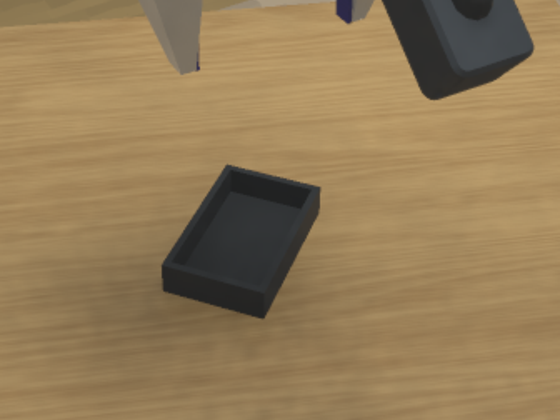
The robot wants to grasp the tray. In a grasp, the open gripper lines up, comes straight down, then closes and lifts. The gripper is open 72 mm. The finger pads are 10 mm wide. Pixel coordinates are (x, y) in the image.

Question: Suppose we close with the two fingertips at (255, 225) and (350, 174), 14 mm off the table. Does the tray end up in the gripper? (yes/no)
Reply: yes
